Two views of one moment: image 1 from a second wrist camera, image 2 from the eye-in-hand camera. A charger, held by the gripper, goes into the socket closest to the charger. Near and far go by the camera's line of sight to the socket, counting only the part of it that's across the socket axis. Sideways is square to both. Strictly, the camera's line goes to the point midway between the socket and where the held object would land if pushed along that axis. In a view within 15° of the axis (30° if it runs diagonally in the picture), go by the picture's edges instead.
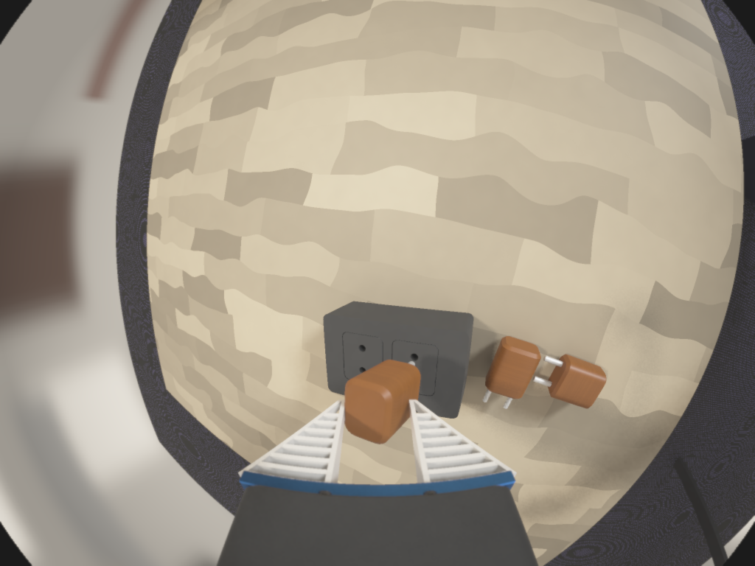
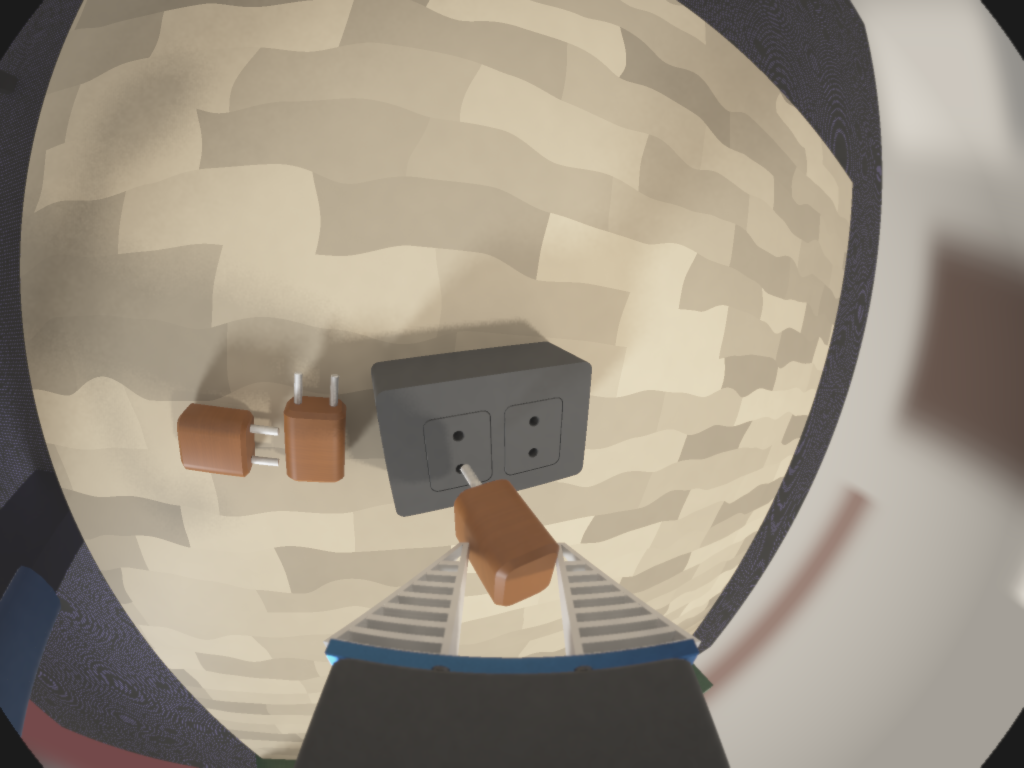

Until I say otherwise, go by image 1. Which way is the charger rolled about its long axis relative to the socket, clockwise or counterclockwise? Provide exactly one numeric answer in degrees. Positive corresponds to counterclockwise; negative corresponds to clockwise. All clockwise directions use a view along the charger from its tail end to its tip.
0
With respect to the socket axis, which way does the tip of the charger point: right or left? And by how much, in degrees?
right, 9°
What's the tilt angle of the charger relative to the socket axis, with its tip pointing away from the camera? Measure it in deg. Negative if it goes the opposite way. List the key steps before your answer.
Tip at (410, 377)
50 mm back along its center line: (371, 408)
If it were straight, that would be at (380, 423)
The difference has a component of 6.8 px towards the camera
At about 1.44 px/mm, that's 6.8 / 1.44 = 4.7 mm
Its tail end leans asin(4.7 / 50) = 5° that way, so its tip points away from the camera
Final answer: 5
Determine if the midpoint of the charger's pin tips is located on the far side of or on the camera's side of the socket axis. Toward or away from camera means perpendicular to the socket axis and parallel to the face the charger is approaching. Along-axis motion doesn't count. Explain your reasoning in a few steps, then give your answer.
Image 1: tip at (410, 377), socket at (413, 369)
Image 2: tip at (465, 482), socket at (459, 452)
Let g be the gap along the axis, d the offset away from image 1's camera, and s the offset to the right in image 1
s ≈ 1.4 mm
In image 1 it looks 5.8 mm out along the axis: 0.52 g + 0.85 d - 0.01 s = 5.8
In image 2 it looks 13.0 mm out along the axis: 0.56 g - 0.58 d - 0.59 s = 13.0
Solving: g = 19.4 mm, d = -5.1 mm
Final answer: camera's side
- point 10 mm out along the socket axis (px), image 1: (409, 375)
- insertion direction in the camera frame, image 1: [0.39, -0.17, 0.90]
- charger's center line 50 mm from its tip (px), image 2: (519, 567)
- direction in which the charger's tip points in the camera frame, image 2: [-0.48, -0.46, 0.75]
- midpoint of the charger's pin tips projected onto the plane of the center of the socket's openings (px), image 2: (453, 461)
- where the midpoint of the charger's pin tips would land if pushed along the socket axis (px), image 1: (418, 364)
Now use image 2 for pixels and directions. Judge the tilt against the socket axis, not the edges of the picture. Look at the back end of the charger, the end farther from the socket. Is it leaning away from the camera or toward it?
Away
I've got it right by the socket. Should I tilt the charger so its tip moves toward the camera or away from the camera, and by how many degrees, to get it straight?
Tip away from the camera, 10°
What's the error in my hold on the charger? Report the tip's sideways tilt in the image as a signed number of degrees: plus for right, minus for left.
-3°
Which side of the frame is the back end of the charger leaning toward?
Right
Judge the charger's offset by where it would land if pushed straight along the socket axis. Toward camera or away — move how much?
2.7 mm toward the camera.
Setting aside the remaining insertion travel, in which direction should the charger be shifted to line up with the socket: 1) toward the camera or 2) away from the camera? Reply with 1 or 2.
1
